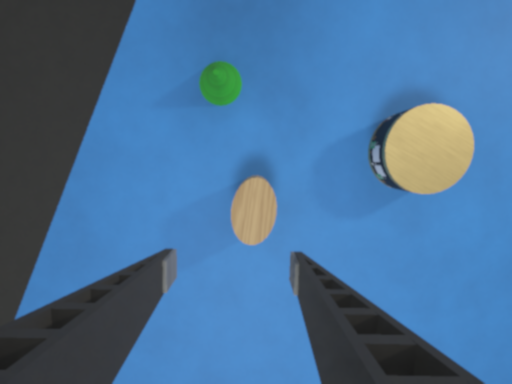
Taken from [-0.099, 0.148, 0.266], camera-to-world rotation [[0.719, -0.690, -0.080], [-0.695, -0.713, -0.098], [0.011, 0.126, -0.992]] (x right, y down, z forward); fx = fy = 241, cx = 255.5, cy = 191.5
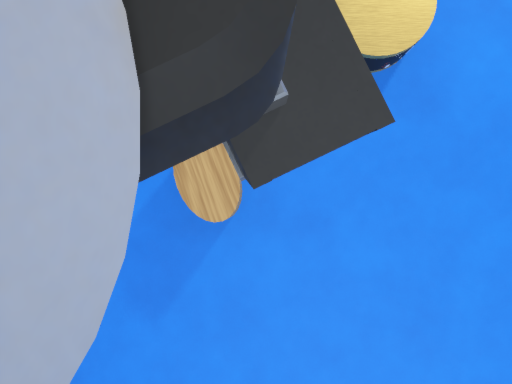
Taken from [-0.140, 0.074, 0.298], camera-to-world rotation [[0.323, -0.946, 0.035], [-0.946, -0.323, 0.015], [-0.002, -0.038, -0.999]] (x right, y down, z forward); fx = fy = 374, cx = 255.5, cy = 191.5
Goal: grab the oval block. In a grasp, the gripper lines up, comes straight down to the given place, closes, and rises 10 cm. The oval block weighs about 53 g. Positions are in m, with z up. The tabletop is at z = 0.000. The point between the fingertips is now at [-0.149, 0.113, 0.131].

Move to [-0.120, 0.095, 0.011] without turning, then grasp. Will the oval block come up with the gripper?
No.
